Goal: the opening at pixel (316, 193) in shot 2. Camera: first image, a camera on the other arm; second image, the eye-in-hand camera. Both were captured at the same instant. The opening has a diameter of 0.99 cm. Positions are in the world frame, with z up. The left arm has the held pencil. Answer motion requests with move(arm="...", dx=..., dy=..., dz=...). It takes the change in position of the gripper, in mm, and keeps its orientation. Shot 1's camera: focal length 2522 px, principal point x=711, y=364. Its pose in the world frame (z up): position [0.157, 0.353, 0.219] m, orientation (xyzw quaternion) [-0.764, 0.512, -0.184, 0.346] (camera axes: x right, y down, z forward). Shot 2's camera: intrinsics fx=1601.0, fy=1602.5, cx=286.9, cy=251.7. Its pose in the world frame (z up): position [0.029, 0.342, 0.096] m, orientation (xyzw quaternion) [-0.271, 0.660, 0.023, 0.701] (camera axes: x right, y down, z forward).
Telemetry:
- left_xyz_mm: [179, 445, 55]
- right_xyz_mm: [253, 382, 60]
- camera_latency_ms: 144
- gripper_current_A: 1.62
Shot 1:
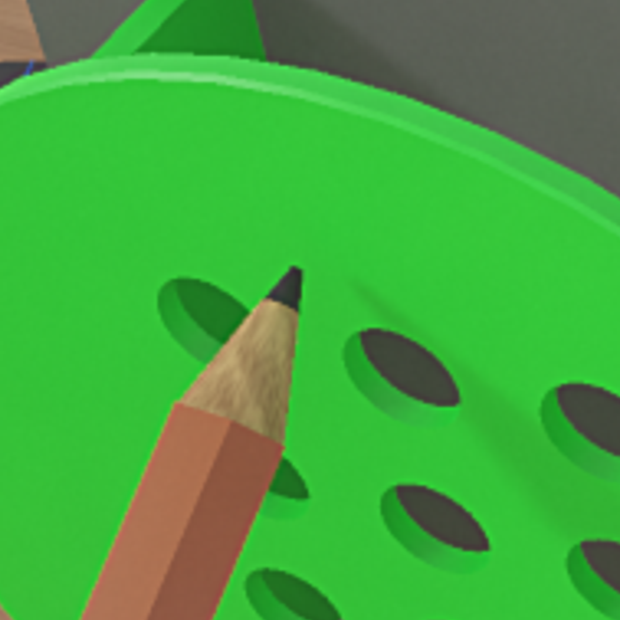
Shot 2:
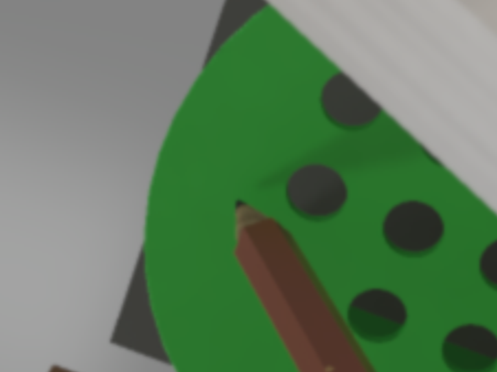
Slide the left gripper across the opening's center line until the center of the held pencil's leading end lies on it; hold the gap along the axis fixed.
move(arm="left", dx=0, dy=-5, dz=-11)
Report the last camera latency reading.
144 ms
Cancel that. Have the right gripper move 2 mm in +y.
move(arm="right", dx=0, dy=2, dz=0)
